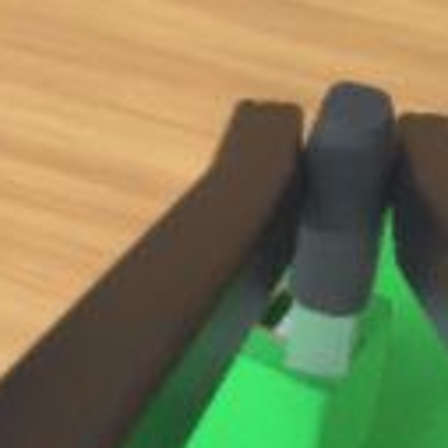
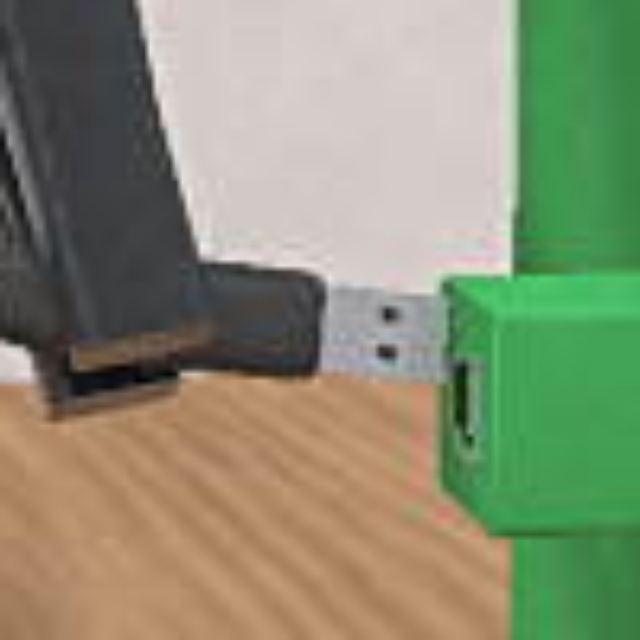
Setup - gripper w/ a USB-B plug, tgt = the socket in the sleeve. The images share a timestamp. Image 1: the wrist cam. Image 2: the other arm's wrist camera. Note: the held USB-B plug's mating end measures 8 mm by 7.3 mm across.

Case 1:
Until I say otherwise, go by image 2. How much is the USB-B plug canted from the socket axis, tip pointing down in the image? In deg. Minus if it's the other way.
7
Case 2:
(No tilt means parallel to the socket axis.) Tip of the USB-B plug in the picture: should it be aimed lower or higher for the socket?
higher
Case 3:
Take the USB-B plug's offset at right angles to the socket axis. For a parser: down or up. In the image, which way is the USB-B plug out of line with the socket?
up
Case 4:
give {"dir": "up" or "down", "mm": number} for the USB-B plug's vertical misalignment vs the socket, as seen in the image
{"dir": "up", "mm": 6.0}
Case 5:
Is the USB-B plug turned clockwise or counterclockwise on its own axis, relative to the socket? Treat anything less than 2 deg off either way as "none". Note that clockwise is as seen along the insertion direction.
counterclockwise
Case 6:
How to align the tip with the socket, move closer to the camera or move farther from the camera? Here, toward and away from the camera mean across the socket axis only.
closer
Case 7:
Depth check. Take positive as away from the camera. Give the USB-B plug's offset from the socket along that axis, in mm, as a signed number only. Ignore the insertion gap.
+5.6
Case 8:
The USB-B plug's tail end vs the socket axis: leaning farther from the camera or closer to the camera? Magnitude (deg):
0 deg
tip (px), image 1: (322, 352)
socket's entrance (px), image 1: (292, 316)
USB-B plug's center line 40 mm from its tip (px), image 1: (356, 110)
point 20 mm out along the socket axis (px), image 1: (311, 193)
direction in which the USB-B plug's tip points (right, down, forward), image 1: [-0.13, 0.79, 0.60]
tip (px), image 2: (440, 341)
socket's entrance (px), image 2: (464, 404)
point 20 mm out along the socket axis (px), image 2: (247, 410)
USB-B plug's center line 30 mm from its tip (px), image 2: (112, 306)
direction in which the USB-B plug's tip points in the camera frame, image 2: [0.91, 0.05, 0.41]
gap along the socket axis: 0.8 mm
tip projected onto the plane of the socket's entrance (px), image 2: (448, 340)
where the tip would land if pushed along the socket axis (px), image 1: (321, 356)
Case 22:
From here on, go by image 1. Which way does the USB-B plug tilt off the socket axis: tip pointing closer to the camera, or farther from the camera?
farther
